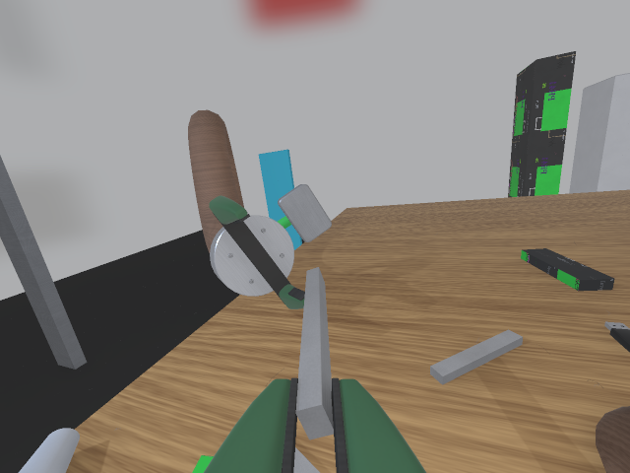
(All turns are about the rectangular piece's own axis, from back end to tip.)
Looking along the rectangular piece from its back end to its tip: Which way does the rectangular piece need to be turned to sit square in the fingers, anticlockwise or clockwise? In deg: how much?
clockwise, 19 degrees
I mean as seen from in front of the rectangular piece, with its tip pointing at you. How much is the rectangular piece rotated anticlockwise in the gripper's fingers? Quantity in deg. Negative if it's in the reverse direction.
-19
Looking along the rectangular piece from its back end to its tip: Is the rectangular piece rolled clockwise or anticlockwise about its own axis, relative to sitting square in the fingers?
anticlockwise
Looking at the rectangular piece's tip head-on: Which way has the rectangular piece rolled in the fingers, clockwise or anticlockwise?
clockwise
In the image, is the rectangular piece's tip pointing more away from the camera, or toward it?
away
